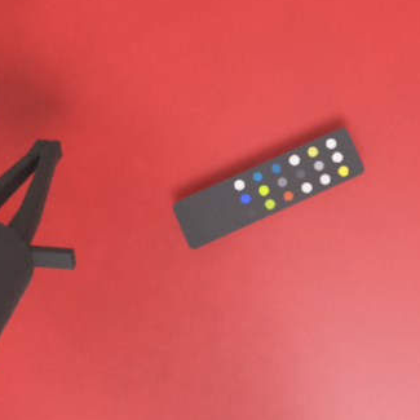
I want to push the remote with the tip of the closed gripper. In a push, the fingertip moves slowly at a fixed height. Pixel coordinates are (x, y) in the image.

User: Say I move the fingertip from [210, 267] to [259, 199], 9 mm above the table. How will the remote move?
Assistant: It slides, and turns clockwise by about 15° (seen from above).
